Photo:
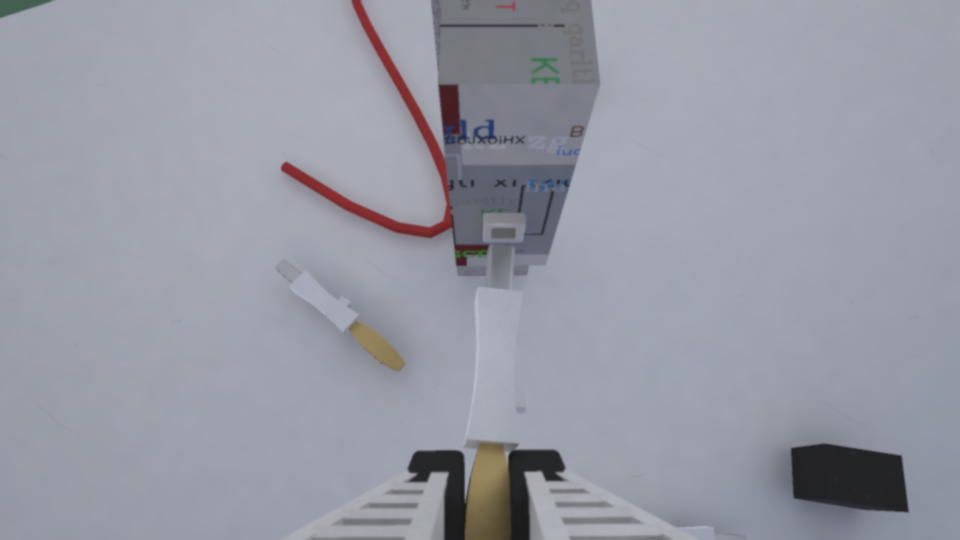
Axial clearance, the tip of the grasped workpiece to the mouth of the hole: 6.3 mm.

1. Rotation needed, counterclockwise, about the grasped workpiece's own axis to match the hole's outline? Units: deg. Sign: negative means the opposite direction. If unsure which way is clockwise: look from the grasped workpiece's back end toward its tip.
5
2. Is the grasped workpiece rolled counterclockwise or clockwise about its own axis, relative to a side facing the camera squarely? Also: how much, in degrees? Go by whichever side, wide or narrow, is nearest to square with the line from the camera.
clockwise, 6°
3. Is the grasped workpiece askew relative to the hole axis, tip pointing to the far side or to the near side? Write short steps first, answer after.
If it were straight, the grasped workpiece would be seen about 66° from end-on
It's seen about 59° from end-on
Its back end leans 66 - 59 = 7° to the near side, so its tip points to the far side
=> far side
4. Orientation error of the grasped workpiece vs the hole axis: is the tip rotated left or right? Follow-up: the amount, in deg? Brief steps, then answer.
Tip at [500, 250]
50 mm back along its center line: [489, 470]
If it were straight, that would be at [505, 473]
The difference has a component of 15.6 px left
At about 5.01 px/mm, that's 15.6 / 5.01 = 3.1 mm
Its back end leans asin(3.1 / 50) = 4° that way, so its tip points right
=> right, 4°
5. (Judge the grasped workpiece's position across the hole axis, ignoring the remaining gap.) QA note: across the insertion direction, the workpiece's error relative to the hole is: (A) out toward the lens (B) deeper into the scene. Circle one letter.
A
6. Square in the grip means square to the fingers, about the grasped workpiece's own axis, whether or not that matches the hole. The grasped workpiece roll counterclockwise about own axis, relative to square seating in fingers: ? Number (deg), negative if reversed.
-6
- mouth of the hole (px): [503, 234]
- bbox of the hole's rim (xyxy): [490, 228, 517, 239]
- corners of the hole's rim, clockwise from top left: [491, 228], [517, 228], [515, 239], [490, 239]
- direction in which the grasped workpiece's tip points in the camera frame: [0.06, -0.88, 0.47]
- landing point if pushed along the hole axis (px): [500, 227]
